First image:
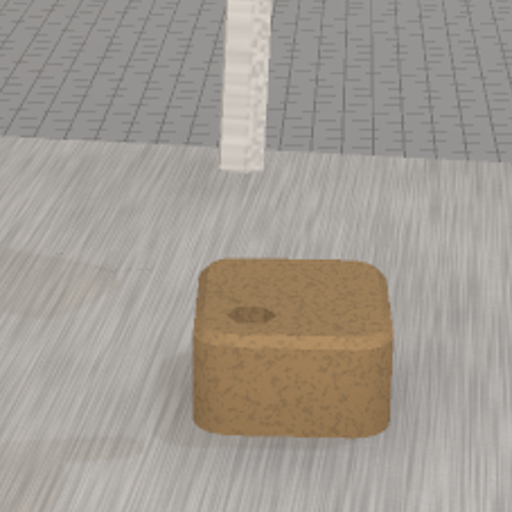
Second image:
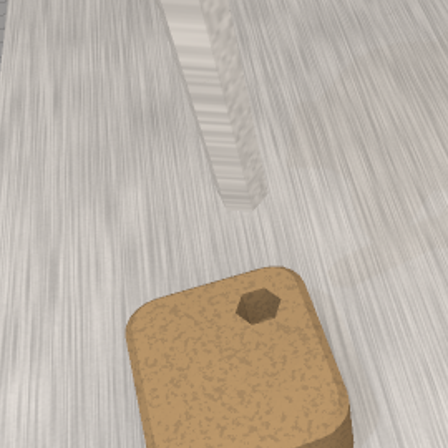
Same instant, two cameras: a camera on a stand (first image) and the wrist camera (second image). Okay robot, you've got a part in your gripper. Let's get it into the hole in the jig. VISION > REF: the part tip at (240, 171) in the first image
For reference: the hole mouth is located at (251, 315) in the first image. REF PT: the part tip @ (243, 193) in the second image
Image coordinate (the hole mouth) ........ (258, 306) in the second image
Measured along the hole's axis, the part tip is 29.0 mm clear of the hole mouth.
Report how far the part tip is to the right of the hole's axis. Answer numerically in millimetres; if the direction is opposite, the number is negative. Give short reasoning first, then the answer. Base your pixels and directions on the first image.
Tip at (240, 171), hole at (251, 315)
Gap along the axis ≈ 29.0 mm
Pushed straight in, it lands at (238, 320)
Its miss has a component of 13.5 px to the left
Scale that way ≈ 5.4 px/mm
Offset = 13.5 / 5.4 = 2.5 mm
So: -2.5

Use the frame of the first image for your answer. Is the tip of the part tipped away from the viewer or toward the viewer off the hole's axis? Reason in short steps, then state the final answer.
If it were straight, the part would be seen about 72° from end-on
It's seen about 84° from end-on
Its rear end leans 84 - 72 = 12° away from the viewer, so its tip points toward the viewer
So: toward

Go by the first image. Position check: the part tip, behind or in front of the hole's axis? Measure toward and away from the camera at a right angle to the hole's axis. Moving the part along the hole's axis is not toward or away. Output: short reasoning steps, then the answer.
The first image: tip at (240, 171), hole at (251, 315)
The second image: tip at (243, 193), hole at (258, 306)
Let g be the gap along the axis, d the offset away from the first image's camera, and s the offset to the right in the first image
s ≈ -2.5 mm
In the first image it looks 25.8 mm out along the axis: 0.92 g + 0.38 d = 25.8
In the second image it looks 19.8 mm out along the axis: 0.6 g - 0.8 d - 0.05 s = 19.8
Solving: g = 29.2 mm, d = -2.7 mm
So: in front

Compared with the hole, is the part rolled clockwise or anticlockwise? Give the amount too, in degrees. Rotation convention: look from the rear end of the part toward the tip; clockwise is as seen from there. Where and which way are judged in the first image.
clockwise, 23°
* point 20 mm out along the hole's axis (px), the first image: (253, 213)
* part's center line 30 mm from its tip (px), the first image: (248, 1)
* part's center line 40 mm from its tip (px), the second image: (197, 22)
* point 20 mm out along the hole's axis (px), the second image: (241, 242)
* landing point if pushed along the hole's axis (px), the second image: (266, 292)

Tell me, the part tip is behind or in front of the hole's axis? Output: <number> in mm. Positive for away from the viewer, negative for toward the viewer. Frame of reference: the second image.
+2.9
